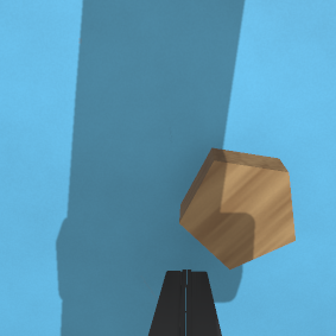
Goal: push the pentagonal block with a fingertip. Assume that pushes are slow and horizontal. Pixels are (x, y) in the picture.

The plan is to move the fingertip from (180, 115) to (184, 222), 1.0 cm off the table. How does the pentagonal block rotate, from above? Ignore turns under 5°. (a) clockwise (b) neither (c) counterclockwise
c
